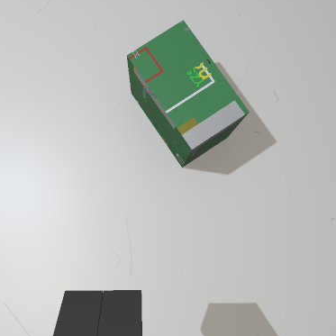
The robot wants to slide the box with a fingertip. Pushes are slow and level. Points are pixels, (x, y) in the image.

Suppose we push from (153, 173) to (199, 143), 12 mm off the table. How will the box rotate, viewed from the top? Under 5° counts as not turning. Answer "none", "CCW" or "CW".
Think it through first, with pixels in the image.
In the image, it goes mostly right.
The center of mass is at (182, 101). Projected to the push's height, it's at (180, 110).
The push's line passes below the center of mass.
Pushing right, below the center of mass, turns it counterclockwise.
Answer: CCW
